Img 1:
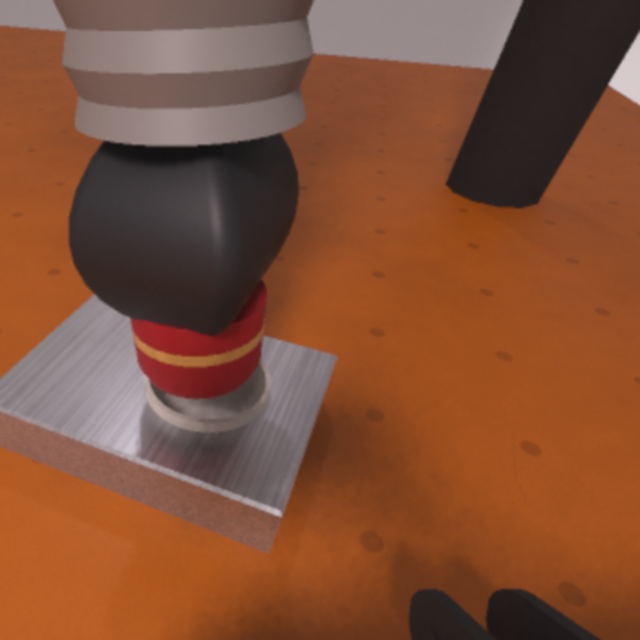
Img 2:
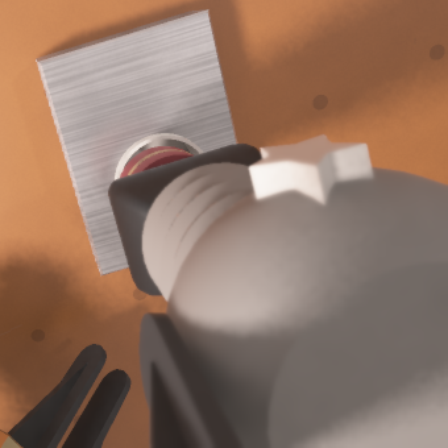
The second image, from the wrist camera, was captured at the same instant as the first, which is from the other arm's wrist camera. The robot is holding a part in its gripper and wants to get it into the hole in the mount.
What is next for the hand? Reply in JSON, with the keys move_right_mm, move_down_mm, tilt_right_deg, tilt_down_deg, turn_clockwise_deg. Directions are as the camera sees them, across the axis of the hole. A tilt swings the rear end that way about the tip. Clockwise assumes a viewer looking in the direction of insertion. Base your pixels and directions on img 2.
{"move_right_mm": 3.7, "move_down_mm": 0.0, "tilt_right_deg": 0, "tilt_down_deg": 4, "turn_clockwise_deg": 0}
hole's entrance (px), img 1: (207, 376)
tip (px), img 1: (199, 363)
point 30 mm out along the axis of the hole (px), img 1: (214, 266)
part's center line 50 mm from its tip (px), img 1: (189, 107)
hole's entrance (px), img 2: (164, 182)
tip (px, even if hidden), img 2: (159, 188)
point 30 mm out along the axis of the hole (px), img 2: (196, 214)
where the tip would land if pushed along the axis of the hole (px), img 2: (153, 182)
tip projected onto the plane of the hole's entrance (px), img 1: (198, 383)
